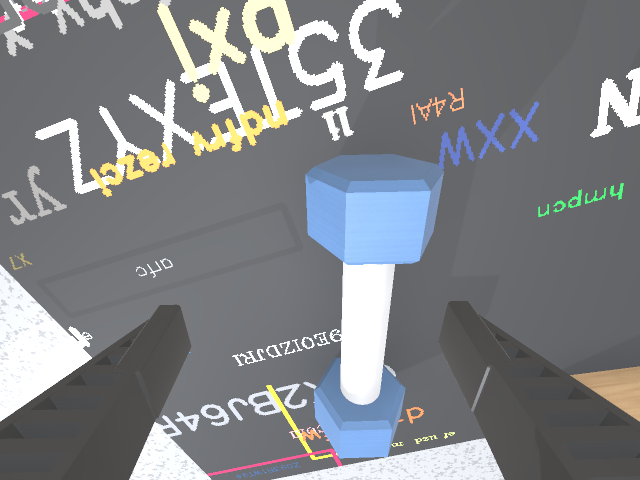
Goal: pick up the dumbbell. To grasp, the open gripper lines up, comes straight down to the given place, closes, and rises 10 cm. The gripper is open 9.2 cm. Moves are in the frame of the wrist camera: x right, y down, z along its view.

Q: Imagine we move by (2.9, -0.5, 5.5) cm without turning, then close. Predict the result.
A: It's held firmly, and lifts cleanly.

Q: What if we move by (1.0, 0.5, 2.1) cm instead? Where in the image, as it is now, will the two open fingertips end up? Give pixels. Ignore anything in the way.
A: (231, 323) and (444, 320)
